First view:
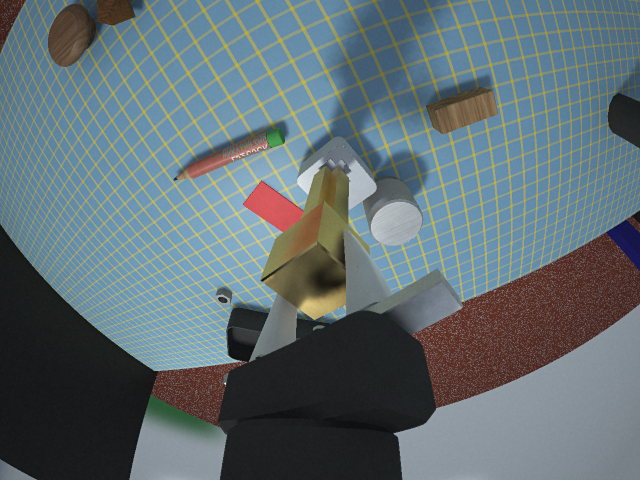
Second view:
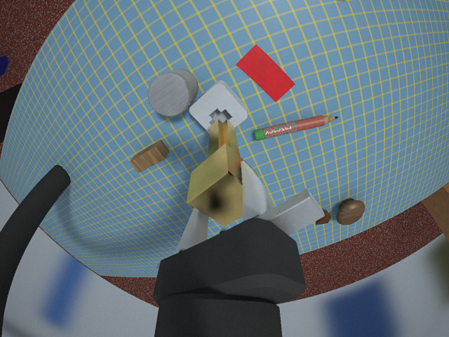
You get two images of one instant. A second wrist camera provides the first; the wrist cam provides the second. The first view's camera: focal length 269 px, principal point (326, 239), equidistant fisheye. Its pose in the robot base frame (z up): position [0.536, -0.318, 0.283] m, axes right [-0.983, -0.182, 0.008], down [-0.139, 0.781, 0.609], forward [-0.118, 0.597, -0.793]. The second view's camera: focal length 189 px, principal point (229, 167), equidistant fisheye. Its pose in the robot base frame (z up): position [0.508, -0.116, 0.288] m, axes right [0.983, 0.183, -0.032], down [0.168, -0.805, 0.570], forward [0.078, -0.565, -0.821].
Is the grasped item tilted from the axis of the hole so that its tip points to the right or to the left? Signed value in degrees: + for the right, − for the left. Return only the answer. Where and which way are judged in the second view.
-5.0
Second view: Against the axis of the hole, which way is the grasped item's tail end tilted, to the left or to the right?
right
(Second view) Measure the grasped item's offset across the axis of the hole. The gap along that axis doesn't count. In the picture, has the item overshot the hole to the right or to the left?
It has overshot to the right.
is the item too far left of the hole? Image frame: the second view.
no
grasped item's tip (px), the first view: (331, 181)
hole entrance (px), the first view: (334, 174)
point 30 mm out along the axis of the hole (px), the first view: (335, 187)
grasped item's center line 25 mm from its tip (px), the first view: (329, 194)
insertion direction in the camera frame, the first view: [-0.01, -0.61, 0.79]
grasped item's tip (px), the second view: (222, 130)
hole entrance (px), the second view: (220, 120)
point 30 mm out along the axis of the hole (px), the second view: (218, 128)
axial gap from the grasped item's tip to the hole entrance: 2.68 cm
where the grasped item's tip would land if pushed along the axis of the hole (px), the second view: (223, 123)
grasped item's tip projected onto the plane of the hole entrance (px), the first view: (330, 170)
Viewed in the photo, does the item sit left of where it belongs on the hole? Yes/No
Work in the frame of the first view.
Yes
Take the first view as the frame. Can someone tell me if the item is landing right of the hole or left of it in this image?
It's landing left of it.
